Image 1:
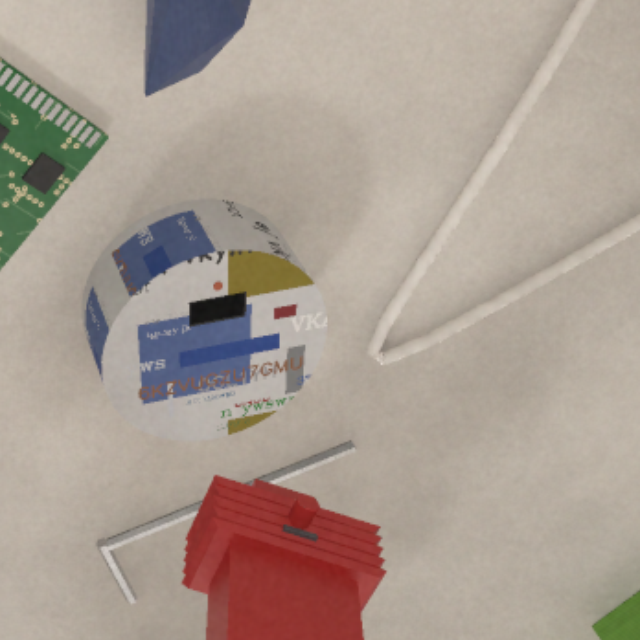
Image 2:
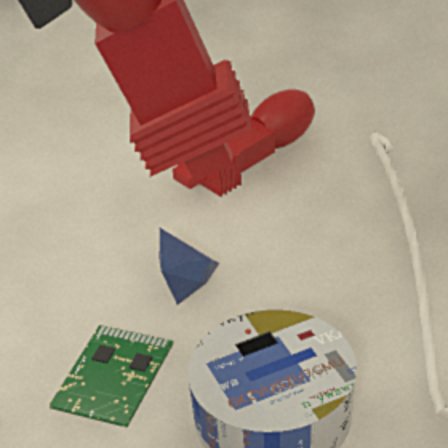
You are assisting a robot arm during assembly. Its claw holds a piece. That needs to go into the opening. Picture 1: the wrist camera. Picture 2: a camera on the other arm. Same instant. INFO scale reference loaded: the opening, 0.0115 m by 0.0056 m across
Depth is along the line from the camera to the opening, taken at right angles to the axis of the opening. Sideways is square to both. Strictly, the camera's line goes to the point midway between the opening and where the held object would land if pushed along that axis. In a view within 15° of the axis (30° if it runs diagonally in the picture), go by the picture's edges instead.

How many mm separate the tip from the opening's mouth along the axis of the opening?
60 mm

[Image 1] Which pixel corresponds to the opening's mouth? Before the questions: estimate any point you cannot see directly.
(217, 309)

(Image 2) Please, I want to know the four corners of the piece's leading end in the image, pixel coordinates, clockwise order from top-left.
(195, 171), (231, 155), (232, 165), (195, 181)

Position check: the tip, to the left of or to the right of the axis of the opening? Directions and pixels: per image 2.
left

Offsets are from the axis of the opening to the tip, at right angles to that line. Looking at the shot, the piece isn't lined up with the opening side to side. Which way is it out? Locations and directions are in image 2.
Left

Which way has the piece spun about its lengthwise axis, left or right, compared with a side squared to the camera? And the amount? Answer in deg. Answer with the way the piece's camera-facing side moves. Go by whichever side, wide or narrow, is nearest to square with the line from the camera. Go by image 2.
left, 12 degrees

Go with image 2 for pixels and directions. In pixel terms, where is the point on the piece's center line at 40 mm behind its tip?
(137, 18)

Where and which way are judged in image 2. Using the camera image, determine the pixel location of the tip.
(213, 168)

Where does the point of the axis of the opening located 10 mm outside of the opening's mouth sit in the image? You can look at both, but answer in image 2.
(255, 319)

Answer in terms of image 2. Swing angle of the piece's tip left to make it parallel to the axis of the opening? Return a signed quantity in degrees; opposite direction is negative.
20

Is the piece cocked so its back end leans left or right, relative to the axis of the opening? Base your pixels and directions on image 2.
left

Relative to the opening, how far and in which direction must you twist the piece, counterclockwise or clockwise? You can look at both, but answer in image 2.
Twist it 21° counterclockwise.

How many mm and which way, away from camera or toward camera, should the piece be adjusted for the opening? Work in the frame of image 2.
2 mm toward the camera.

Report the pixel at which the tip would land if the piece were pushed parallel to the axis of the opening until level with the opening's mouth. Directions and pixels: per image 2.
(227, 342)

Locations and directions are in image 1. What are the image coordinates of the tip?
(280, 497)

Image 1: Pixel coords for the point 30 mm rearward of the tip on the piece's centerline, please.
(283, 629)

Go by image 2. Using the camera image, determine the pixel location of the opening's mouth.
(256, 343)

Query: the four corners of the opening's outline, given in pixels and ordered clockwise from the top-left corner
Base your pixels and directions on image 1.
(190, 303), (244, 293), (244, 315), (190, 325)

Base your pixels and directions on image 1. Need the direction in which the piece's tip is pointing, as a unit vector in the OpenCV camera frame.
[0.13, -0.57, 0.81]

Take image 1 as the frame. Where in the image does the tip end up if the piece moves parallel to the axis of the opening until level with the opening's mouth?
(181, 297)
